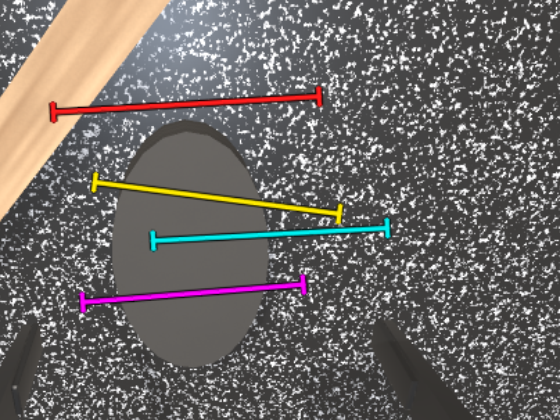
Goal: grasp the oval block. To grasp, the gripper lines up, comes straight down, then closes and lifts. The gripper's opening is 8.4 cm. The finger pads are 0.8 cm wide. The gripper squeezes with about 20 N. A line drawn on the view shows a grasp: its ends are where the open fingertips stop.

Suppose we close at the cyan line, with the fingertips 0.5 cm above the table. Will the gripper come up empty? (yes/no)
yes
